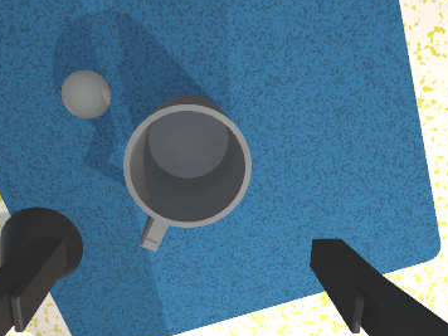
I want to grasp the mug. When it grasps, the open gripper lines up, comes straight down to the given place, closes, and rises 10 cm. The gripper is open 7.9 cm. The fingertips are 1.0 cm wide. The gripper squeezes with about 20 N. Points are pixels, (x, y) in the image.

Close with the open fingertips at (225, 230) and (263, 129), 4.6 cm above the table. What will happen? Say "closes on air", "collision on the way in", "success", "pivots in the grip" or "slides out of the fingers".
closes on air
